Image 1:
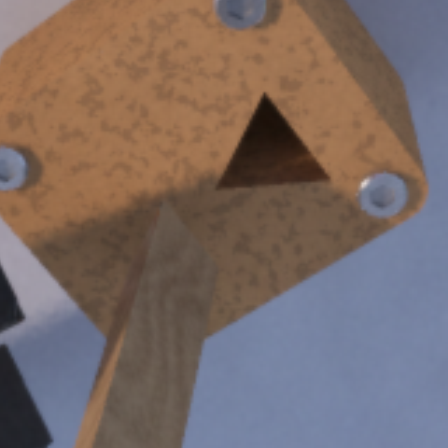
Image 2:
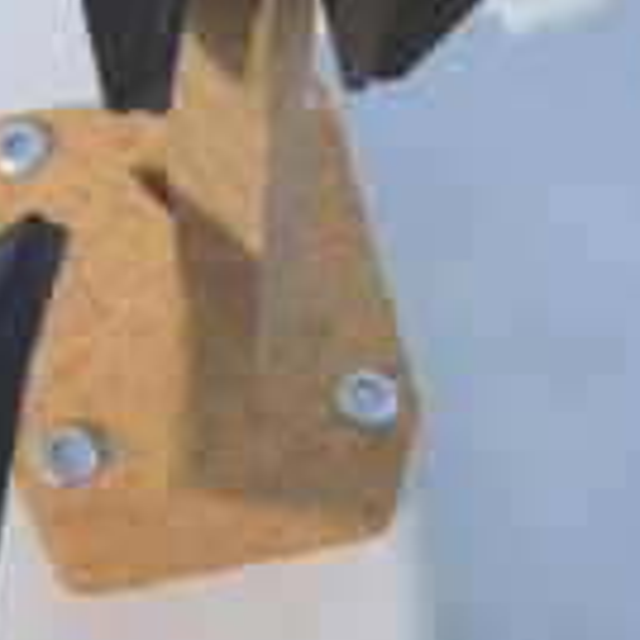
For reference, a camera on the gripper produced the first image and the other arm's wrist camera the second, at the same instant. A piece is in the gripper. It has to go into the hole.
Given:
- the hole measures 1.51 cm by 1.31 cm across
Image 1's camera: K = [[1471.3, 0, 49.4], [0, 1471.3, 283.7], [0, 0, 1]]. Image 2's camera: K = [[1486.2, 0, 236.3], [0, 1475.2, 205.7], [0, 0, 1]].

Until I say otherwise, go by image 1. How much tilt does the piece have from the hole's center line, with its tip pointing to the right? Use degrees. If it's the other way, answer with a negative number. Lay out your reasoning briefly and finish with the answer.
Tip at (170, 244)
30 mm back along its center line: (134, 378)
If it were straight, that would be at (158, 368)
The difference has a component of 23.2 px to the left
At about 8.77 px/mm, that's 23.2 / 8.77 = 2.6 mm
Its tail end leans asin(2.6 / 30) = 5° that way, so its tip points to the right
Answer: 5
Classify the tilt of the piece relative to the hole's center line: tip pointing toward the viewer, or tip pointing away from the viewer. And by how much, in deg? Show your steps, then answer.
Tip at (170, 244)
30 mm back along its center line: (134, 378)
If it were straight, that would be at (158, 368)
The difference has a component of 11.8 px away from the viewer
At about 7.35 px/mm, that's 11.8 / 7.35 = 1.6 mm
Its tail end leans asin(1.6 / 30) = 3° that way, so its tip points toward the viewer
Answer: 3 degrees toward
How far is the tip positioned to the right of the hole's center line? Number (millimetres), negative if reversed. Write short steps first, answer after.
Tip at (170, 244), hole at (270, 154)
Gap along the axis ≈ 3.3 mm
Pushed straight in, it lands at (171, 233)
Its miss has a component of 95.3 px to the left
Scale that way ≈ 7.7 px/mm
Offset = 95.3 / 7.7 = 12.4 mm
Answer: -12.4
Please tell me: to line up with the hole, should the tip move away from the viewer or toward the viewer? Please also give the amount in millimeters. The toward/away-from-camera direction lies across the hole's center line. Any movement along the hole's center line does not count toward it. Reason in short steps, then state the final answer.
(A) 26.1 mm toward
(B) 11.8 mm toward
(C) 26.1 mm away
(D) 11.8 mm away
Image 1: tip at (170, 244), hole at (270, 154)
Image 2: tip at (242, 306), hole at (196, 188)
Let g be the gap along the axis, d the offset away from image 1's camera, and s the offset to the right in image 1
s ≈ -12.4 mm
In image 1 it looks 11.2 mm out along the axis: 0.42 g + 0.91 d + 0.07 s = 11.2
In image 2 it looks -12.8 mm out along the axis: 0.5 g - 0.43 d + 0.75 s = -12.8
Solving: g = 3.2 mm, d = 11.8 mm
Answer: B
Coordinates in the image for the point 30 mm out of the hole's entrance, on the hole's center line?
(273, 267)
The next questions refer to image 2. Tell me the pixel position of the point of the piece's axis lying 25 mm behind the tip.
(243, 215)
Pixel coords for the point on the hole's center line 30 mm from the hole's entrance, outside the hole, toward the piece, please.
(185, 32)
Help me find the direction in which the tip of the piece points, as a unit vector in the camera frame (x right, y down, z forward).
[0.00, 0.39, 0.92]
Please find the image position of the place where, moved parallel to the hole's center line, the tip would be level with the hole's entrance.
(243, 319)
